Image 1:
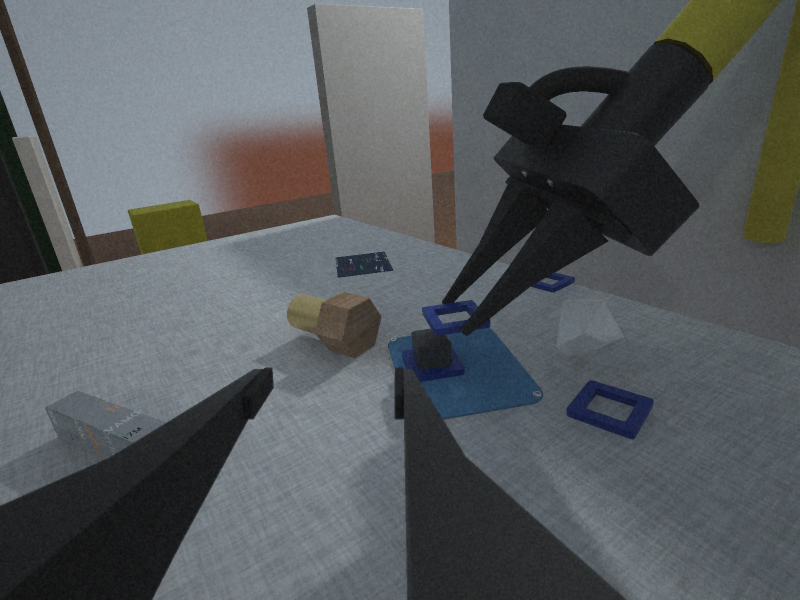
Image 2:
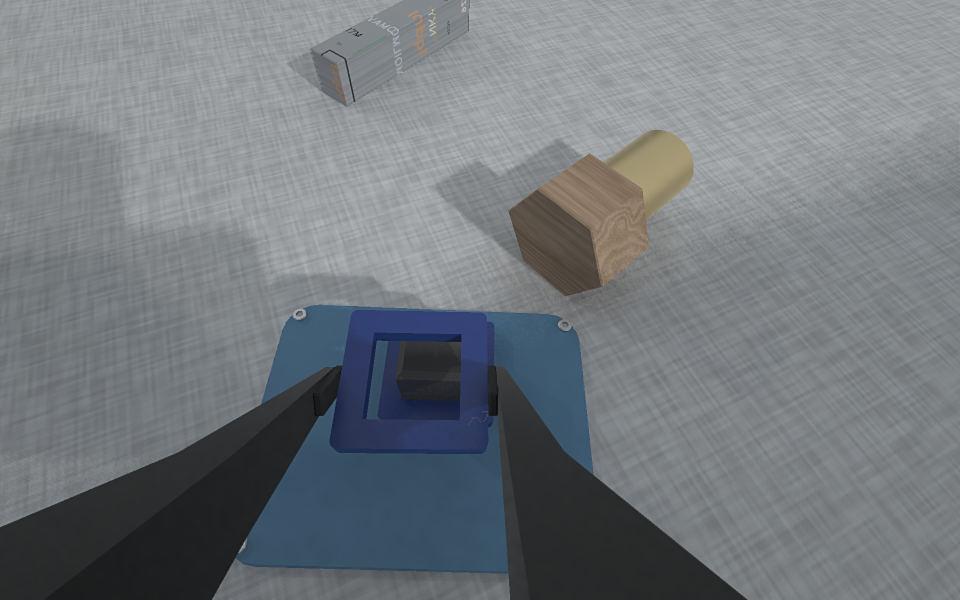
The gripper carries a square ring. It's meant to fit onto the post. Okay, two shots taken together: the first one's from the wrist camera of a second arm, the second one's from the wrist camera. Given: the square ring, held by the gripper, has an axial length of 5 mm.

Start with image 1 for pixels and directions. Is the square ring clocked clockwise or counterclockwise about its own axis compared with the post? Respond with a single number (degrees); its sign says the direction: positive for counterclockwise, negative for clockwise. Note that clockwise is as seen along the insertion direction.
1.4
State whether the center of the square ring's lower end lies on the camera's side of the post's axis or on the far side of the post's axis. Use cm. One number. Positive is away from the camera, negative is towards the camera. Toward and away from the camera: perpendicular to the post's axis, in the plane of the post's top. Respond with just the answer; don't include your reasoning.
-0.01
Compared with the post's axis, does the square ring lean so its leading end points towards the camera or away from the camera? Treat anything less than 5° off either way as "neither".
neither
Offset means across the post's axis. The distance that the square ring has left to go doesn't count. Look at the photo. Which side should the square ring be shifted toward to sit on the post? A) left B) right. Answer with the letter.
A
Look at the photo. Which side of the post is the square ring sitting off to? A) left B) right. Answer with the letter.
B
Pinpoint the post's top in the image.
(430, 334)
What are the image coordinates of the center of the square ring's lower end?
(455, 320)
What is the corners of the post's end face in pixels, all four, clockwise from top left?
(414, 331), (440, 327), (447, 339), (419, 343)
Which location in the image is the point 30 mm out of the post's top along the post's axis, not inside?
(428, 295)
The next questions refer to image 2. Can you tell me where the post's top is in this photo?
(437, 342)
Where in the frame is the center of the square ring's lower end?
(416, 381)
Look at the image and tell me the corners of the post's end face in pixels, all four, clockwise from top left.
(409, 313), (469, 316), (467, 372), (402, 370)
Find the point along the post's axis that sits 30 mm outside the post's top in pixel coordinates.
(432, 289)
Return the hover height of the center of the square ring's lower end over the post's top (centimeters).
1.04
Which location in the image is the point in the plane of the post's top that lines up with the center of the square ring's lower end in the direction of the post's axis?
(419, 394)
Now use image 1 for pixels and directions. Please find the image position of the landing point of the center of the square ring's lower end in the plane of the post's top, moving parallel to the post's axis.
(455, 334)
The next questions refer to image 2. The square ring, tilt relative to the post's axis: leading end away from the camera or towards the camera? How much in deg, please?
0.0°
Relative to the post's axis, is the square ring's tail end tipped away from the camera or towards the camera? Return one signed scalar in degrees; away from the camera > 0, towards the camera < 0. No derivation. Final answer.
0.0
